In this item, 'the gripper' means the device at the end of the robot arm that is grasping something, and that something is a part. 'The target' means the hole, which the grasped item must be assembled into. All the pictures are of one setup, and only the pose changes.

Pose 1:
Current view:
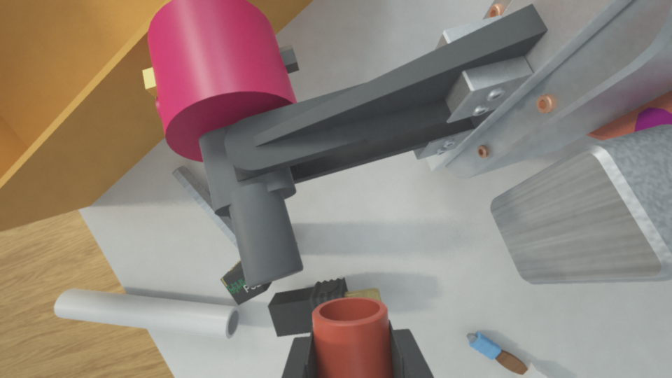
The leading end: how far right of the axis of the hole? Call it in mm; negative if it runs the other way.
-19.0

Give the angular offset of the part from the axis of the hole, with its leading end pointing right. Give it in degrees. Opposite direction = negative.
12

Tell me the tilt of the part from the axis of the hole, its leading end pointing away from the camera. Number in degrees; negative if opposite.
-15

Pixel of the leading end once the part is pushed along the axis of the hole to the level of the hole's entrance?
(278, 311)

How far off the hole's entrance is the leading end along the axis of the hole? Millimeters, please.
8.9 mm

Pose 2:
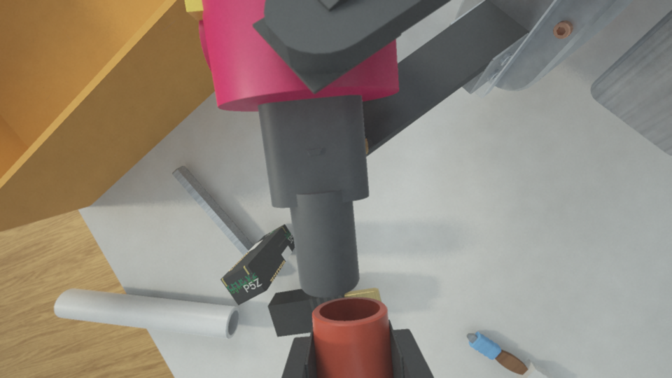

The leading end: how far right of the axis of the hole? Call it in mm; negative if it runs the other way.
-4.6

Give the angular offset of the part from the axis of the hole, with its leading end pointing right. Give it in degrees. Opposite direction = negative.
1

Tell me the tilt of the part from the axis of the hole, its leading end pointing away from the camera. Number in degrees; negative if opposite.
14

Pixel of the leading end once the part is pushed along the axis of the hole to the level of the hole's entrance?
(332, 310)

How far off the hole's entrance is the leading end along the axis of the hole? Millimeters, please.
7.6 mm

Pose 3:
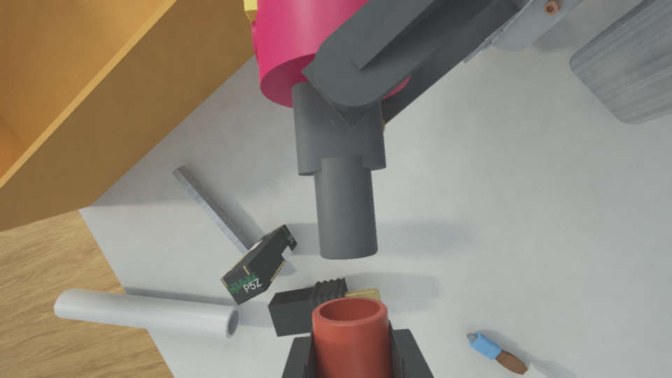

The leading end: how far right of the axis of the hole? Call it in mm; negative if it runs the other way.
1.1

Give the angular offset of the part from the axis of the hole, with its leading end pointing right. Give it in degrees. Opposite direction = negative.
0

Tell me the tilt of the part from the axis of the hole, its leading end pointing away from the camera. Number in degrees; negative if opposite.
0

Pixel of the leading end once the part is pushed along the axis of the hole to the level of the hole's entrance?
(353, 306)

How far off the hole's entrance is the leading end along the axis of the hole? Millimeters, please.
14.2 mm

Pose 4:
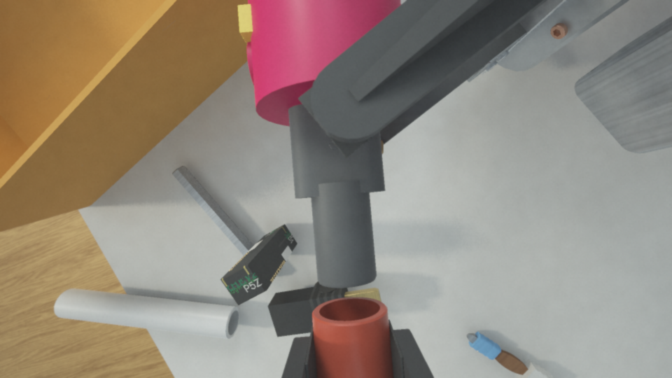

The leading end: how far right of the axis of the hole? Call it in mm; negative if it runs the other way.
0.0

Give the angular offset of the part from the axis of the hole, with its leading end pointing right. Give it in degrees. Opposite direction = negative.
0

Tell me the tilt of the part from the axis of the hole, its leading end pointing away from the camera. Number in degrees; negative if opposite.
0

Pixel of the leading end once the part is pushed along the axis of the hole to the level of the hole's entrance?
(349, 308)

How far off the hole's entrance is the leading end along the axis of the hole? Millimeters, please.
7.7 mm

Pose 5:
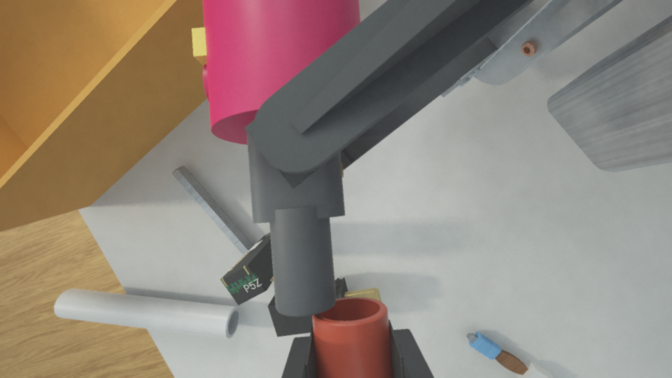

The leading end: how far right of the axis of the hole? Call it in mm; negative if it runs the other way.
-11.3

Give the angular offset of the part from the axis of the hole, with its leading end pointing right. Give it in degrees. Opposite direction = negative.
0

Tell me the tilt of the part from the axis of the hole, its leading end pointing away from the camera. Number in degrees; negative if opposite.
0

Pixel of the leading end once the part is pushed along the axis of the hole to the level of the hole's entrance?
(307, 313)

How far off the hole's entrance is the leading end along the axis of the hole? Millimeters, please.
2.2 mm

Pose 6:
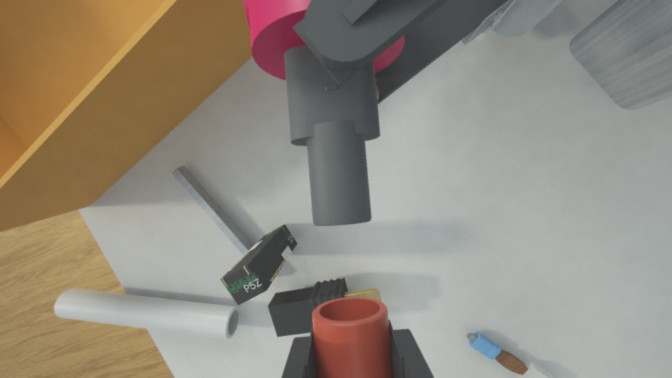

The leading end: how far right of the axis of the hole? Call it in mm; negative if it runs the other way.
0.0

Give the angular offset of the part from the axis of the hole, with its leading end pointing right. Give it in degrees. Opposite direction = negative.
0

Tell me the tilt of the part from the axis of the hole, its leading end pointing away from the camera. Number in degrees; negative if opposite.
0

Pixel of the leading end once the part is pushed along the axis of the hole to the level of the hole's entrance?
(349, 308)

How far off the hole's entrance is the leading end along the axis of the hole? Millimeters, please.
22.9 mm

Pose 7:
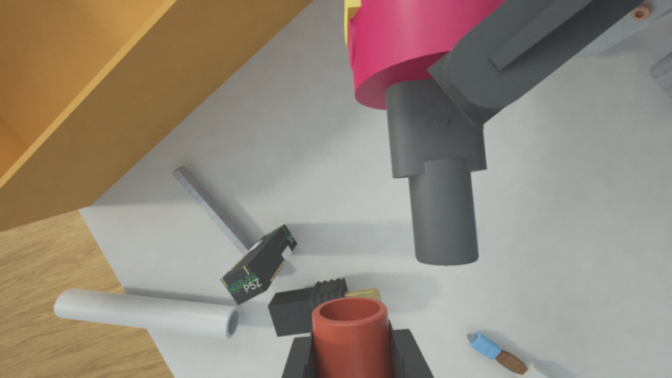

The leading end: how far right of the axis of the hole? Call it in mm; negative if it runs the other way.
26.5

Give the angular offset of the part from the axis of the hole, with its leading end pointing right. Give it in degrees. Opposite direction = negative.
0

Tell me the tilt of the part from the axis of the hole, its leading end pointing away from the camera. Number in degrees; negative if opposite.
1

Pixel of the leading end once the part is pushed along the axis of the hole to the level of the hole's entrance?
(450, 301)

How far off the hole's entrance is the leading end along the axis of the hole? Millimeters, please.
11.1 mm

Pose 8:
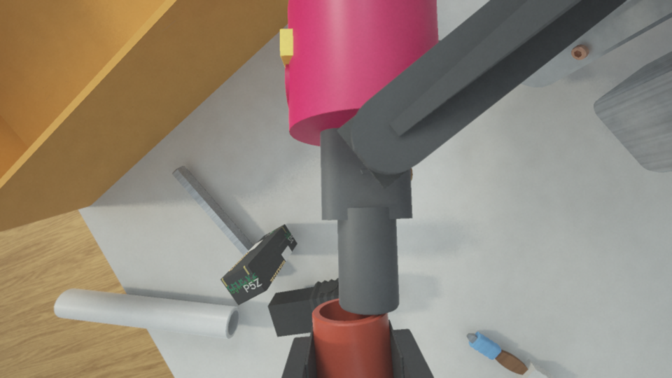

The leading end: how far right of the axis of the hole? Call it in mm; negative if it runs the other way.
5.3

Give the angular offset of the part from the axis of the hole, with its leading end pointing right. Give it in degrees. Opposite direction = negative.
-3

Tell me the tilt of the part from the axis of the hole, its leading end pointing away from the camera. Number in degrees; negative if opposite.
-2

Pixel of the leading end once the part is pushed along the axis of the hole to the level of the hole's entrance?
(369, 307)

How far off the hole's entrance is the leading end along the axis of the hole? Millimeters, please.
0.7 mm
